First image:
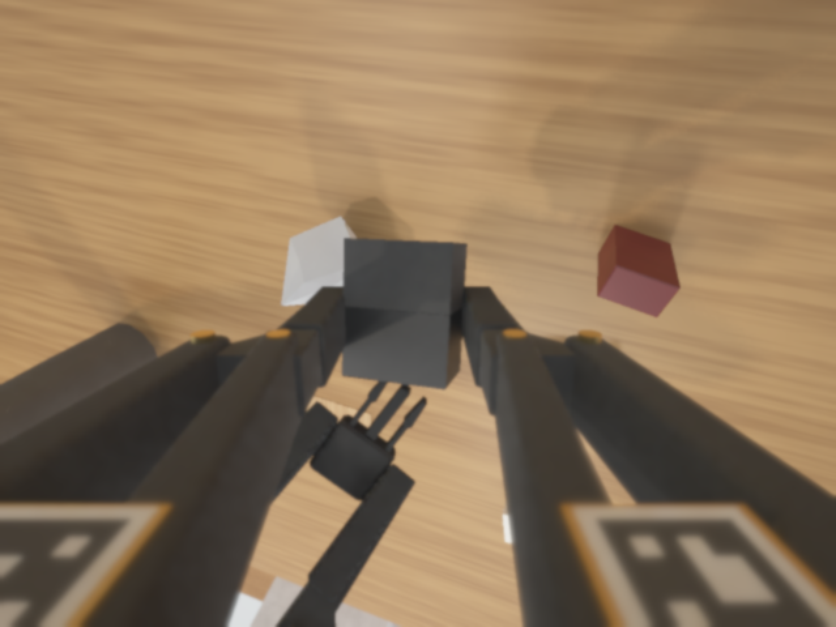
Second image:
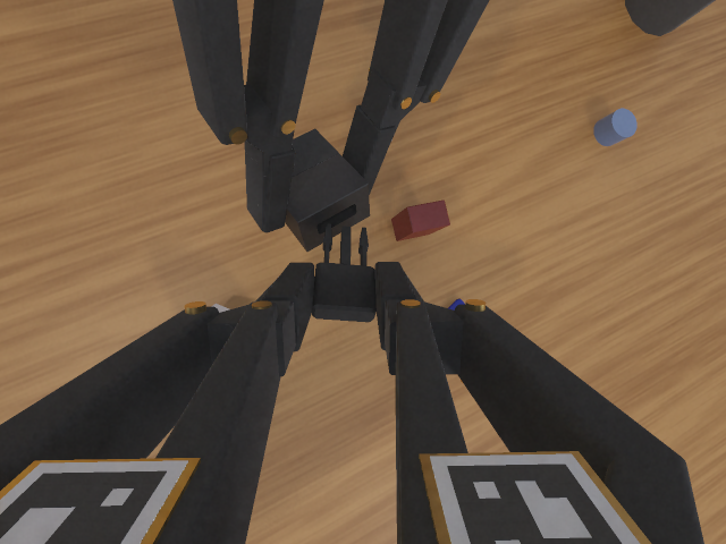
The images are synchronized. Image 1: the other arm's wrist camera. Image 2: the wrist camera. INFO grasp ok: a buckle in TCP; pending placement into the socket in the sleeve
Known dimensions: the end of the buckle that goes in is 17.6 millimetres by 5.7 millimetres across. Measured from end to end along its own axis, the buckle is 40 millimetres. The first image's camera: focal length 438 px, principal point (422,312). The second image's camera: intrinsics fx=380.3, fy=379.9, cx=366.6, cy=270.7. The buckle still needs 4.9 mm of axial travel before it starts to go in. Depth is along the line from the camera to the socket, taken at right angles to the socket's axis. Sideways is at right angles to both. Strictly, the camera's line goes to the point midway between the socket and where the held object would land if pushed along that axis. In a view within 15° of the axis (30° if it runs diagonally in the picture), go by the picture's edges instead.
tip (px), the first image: (407,387)
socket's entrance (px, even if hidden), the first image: (403,374)
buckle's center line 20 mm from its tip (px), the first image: (371,434)
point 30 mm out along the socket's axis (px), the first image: (400,464)
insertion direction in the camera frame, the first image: [0.04, -0.99, -0.15]
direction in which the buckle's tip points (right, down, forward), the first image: [0.60, -0.79, -0.15]
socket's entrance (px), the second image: (337,219)
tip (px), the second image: (345,230)
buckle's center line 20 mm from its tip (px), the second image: (345,269)
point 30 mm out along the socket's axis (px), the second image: (381,270)
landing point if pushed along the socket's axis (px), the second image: (339,222)
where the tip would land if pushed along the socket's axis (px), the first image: (407,372)
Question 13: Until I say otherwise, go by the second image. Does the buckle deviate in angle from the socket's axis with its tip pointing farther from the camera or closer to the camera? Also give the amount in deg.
19.8° farther
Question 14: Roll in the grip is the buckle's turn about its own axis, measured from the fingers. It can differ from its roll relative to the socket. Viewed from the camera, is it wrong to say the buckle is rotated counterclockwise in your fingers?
Yes
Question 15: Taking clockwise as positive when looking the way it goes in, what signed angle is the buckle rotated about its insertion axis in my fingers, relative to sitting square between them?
8.6°
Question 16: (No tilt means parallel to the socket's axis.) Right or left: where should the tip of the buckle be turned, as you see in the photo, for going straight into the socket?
left
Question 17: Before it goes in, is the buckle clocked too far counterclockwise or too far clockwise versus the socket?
clockwise
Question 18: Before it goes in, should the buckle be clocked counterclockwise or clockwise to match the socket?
counterclockwise
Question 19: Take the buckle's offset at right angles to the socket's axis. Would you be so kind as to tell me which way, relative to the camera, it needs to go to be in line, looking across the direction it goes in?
Toward the camera
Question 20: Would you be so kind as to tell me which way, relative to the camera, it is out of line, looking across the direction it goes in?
Away from the camera
